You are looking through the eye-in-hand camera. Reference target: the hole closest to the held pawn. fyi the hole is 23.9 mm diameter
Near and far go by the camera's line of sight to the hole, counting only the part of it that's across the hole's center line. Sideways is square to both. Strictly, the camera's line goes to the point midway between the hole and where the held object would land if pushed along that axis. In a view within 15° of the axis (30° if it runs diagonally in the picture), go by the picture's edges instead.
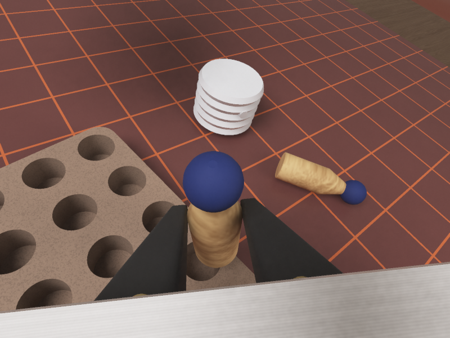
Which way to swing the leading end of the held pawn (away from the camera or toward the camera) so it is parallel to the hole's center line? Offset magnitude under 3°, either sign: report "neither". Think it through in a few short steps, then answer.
Leading end at (216, 245)
50 mm back along its center line: (214, 202)
If it were straight, that would be at (239, 198)
The difference has a component of 12.6 px toward the camera
At about 2.13 px/mm, that's 12.6 / 2.13 = 5.9 mm
Its tail end leans asin(5.9 / 50) = 7° that way, so its leading end points away from the camera
Final answer: Toward
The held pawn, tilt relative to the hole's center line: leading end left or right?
Right
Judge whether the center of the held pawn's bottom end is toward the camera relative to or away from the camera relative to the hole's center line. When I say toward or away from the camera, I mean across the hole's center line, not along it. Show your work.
Leading end at (216, 245), hole at (201, 259)
Gap along the axis ≈ 17.9 mm
Pushed straight in, it lands at (210, 257)
Its miss has a component of 6.6 px away from the camera
Scale that way ≈ 1.67 px/mm
Offset = 6.6 / 1.67 = 4.0 mm
Final answer: Away
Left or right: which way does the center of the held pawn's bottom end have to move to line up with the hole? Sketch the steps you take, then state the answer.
Leading end at (216, 245), hole at (201, 259)
Gap along the axis ≈ 17.9 mm
Pushed straight in, it lands at (210, 257)
Its miss has a component of 7.8 px right
Scale that way ≈ 1.71 px/mm
Offset = 7.8 / 1.71 = 4.6 mm
Final answer: Left
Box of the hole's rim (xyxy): [180, 240, 221, 281]
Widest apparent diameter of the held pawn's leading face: 42 px
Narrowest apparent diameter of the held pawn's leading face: 41 px
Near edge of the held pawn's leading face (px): (208, 265)
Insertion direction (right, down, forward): [-0.21, 0.59, 0.78]
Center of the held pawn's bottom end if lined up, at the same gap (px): (205, 248)
